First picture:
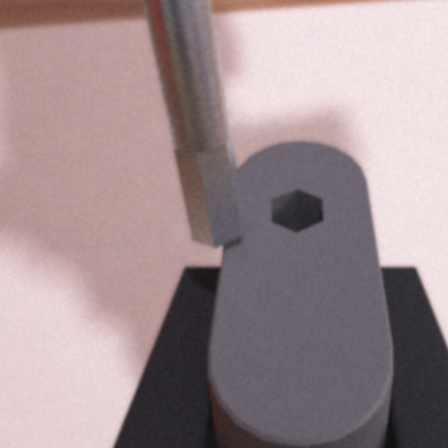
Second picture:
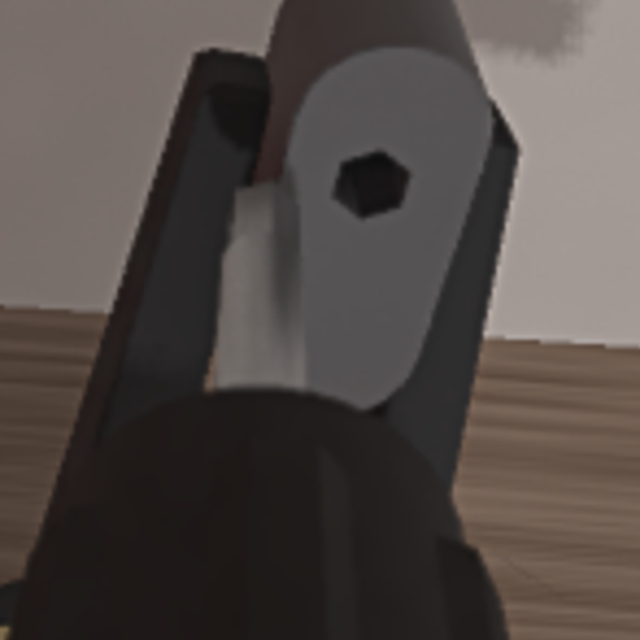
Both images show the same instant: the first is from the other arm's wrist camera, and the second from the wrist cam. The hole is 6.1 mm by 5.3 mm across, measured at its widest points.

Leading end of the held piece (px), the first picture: (220, 232)
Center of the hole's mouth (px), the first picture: (296, 209)
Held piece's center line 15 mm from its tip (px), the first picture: (192, 86)
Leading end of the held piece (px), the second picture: (263, 213)
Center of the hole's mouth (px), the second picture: (371, 184)
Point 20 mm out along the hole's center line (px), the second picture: (409, 352)
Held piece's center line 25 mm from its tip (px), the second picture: (260, 370)
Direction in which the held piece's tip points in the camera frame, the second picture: [-0.01, -0.34, 0.94]
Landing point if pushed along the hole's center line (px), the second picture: (262, 209)
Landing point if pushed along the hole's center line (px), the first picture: (220, 236)
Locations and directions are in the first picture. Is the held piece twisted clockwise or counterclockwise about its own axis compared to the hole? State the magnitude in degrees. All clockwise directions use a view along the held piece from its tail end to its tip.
1° clockwise
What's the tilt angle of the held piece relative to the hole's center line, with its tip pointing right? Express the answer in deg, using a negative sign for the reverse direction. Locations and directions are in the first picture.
6
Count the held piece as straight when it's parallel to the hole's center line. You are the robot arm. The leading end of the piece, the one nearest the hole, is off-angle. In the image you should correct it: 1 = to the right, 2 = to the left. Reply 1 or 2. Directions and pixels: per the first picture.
2
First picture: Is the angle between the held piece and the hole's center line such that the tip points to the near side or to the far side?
Near side
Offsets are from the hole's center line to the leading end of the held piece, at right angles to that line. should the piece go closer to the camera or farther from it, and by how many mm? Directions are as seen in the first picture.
farther from the camera, 3 mm
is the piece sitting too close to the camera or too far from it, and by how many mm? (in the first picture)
too close to the camera, 3 mm
